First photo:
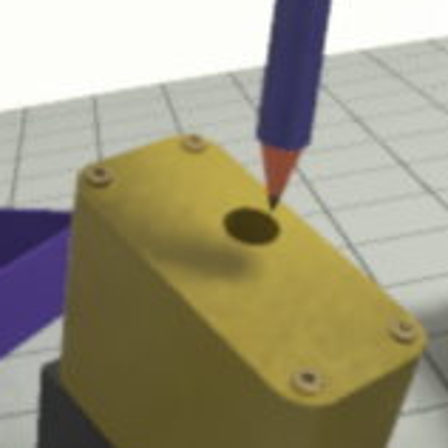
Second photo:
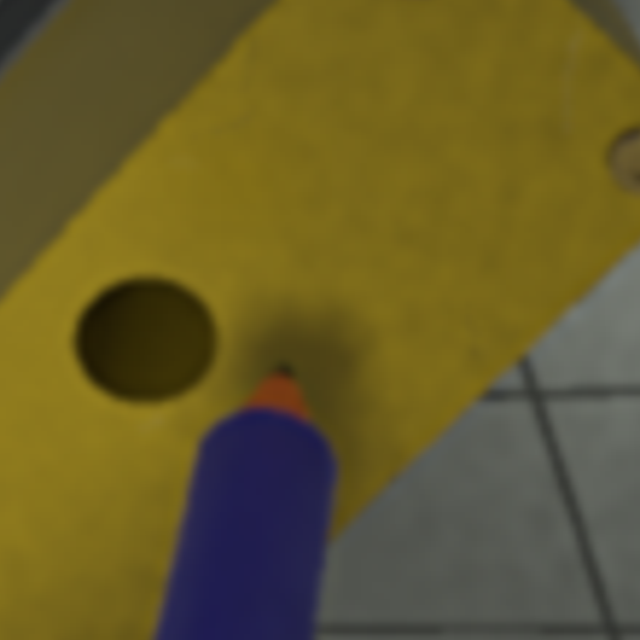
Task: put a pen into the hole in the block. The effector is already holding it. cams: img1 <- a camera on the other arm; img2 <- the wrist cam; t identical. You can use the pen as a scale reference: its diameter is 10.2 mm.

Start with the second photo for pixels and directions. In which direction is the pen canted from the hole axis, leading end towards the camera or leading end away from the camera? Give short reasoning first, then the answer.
Leading end at (283, 369)
30 mm back along its center line: (244, 586)
If it were straight, that would be at (320, 562)
The difference has a component of 17.9 px away from the camera
At about 12.87 px/mm, that's 17.9 / 12.87 = 1.4 mm
Its rear end leans asin(1.4 / 30) = 3° that way, so its leading end points towards the camera
Answer: towards
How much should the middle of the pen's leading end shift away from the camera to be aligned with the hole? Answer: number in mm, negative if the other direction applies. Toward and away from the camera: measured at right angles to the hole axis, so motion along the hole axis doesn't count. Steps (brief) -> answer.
The second photo: leading end at (283, 369), hole at (145, 341)
The first photo: leading end at (272, 209), hole at (251, 226)
Let g be the gap along the axis, d the offset away from the second photo's camera, and s the offset to the right in the second photo
s ≈ 10.3 mm
In the second photo it looks 3.0 mm out along the axis: 0.42 g + 0.91 d - 0.05 s = 3.0
In the first photo it looks 3.8 mm out along the axis: 0.78 g - 0.06 d - 0.63 s = 3.8
Solving: g = 13.0 mm, d = -2.1 mm
Answer: 2.1
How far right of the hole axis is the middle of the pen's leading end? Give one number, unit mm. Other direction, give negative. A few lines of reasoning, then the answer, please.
Leading end at (283, 369), hole at (145, 341)
Gap along the axis ≈ 13.0 mm
Pushed straight in, it lands at (270, 301)
Its miss has a component of 129.0 px right
Scale that way ≈ 12.49 px/mm
Offset = 129.0 / 12.49 = 10.3 mm
Answer: 10.3
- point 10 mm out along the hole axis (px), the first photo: (260, 186)
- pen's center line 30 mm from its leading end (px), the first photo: (294, 59)
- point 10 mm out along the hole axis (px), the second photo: (150, 394)
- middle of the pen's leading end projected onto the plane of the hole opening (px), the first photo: (260, 262)
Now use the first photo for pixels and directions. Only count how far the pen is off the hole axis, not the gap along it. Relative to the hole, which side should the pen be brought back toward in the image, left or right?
Left
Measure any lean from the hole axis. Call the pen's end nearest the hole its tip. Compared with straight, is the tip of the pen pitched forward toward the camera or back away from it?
The tip is pitched forward toward the camera.
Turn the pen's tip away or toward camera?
away
